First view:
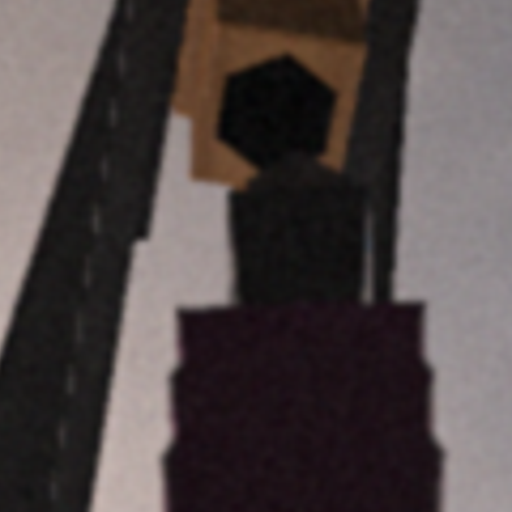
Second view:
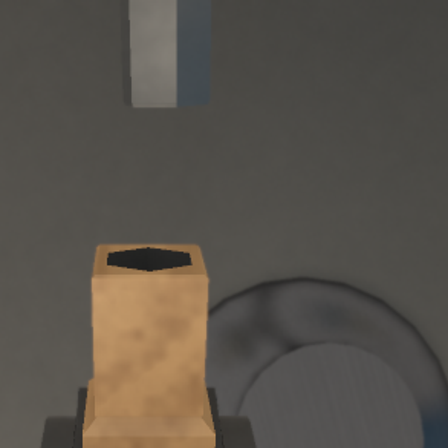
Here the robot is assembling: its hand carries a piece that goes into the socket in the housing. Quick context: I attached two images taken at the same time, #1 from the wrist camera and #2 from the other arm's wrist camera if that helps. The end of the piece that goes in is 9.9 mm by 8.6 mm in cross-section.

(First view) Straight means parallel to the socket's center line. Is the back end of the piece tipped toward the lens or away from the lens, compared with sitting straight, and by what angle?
Toward the lens, 2°
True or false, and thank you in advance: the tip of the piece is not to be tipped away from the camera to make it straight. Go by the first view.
True
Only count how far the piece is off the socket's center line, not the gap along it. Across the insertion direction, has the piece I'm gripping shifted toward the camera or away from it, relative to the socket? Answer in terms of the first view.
It has shifted away from the camera.
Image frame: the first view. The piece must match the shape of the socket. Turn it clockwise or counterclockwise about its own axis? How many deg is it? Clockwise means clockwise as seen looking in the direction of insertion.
11° clockwise
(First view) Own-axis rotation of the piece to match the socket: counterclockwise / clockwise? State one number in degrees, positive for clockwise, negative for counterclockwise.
+11
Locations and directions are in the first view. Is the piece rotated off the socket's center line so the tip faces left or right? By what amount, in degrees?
1° right
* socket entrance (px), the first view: [276, 115]
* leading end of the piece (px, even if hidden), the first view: [298, 206]
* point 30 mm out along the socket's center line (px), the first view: [283, 260]
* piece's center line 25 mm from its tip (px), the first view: [300, 331]
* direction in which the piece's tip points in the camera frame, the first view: [0.03, -0.56, 0.83]
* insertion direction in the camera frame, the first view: [0.00, -0.59, 0.80]
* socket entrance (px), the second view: [149, 258]
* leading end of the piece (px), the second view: [165, 104]
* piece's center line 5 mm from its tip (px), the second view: [165, 54]
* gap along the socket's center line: 17.0 mm
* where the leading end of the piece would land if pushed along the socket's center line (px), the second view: [163, 260]
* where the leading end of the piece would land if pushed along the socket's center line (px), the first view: [293, 127]
